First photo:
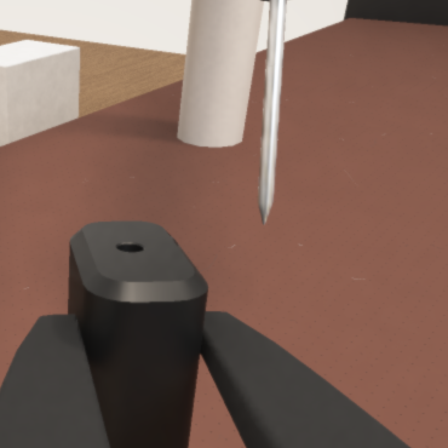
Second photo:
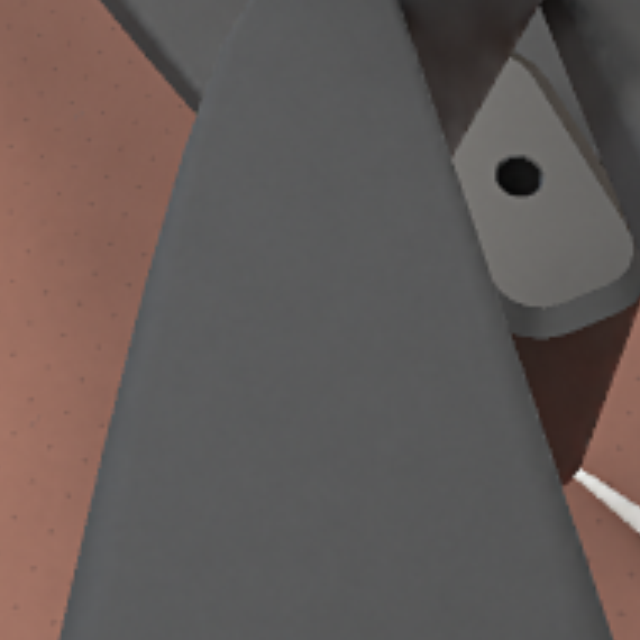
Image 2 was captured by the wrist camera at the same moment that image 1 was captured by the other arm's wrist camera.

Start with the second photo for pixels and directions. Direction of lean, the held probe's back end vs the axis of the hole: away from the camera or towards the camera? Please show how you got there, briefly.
Tip at x=322, y=285
50 mm back along its center line: x=391, y=134
If it were straight, that would be at x=334, y=25
The difference has a component of 92.0 px towards the camera
At about 10.23 px/mm, that's 92.0 / 10.23 = 9.0 mm
Its back end leans asin(9.0 / 50) = 10° that way, so its tip points away from the camera
So: Towards

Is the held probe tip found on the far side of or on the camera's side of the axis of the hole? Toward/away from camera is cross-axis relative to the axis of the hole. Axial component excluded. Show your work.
The second photo: tip at x=322, y=285, hole at x=519, y=175
The first photo: tip at x=263, y=224, hole at x=130, y=247
Let g be the gap along the axis, d the offset away from the second photo's camera, and s the offset to the right in the second photo
s ≈ -19.2 mm
In the second photo it looks -16.1 mm out along the axis: 0.5 g + 0.86 d + 0.08 s = -16.1
In the first photo it looks 5.6 mm out along the axis: 0.94 g - 0.32 d + 0.12 s = 5.6
Solving: g = 2.2 mm, d = -18.2 mm
So: Camera's side
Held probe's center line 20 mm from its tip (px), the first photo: x=270, y=114
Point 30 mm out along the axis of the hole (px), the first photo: x=142, y=75
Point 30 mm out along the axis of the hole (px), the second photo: x=551, y=26
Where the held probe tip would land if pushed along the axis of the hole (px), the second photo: x=321, y=295
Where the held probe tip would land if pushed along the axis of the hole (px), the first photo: x=262, y=236
